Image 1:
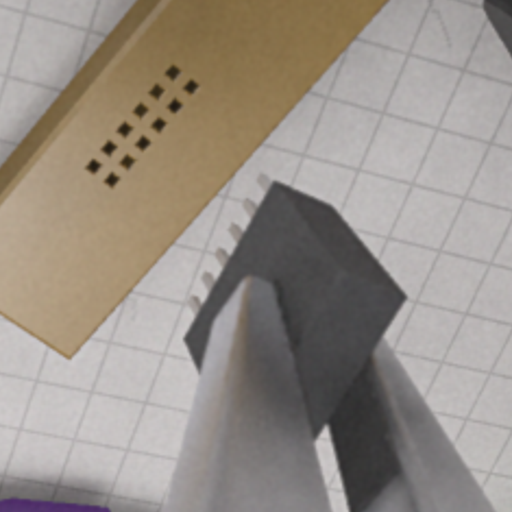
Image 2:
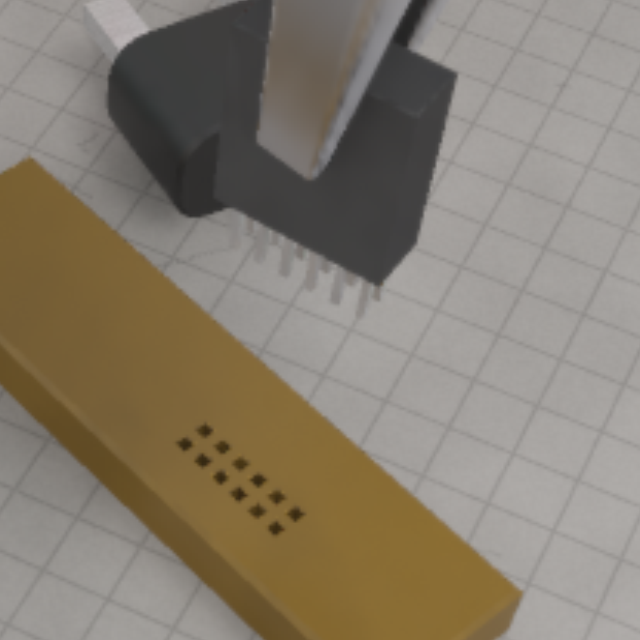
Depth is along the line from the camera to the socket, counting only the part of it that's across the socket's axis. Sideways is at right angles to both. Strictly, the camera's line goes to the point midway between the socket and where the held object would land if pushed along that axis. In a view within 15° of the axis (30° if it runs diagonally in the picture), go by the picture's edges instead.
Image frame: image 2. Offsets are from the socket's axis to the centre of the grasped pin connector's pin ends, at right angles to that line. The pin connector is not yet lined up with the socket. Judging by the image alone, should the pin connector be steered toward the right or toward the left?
Toward the left
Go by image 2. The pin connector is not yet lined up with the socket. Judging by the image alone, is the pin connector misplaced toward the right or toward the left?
Toward the right
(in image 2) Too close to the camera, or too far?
Too far.
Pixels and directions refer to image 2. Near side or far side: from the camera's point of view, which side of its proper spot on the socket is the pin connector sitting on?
Far side
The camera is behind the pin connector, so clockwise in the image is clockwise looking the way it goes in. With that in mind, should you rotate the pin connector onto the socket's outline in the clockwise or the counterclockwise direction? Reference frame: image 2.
Rotate it in the clockwise direction.
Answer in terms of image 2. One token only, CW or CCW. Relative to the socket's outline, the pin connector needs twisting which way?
CW
